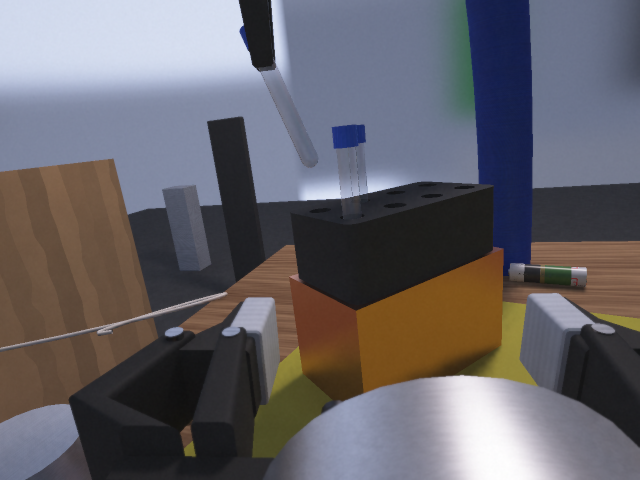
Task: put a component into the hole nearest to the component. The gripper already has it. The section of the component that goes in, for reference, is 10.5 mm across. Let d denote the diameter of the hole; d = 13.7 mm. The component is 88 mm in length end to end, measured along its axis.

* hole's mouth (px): [320, 210]
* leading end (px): [313, 166]
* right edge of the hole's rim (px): [330, 209]
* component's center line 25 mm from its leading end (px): [295, 128]
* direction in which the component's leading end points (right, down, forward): [0.42, 0.90, 0.12]
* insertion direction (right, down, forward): [0.11, 0.96, 0.27]
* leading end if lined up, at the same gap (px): [315, 166]
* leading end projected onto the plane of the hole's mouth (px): [318, 210]

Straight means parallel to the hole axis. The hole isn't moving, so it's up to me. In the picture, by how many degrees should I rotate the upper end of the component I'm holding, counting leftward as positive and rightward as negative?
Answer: -18°

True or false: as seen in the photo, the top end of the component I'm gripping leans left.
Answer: True

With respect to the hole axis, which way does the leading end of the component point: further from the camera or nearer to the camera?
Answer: nearer
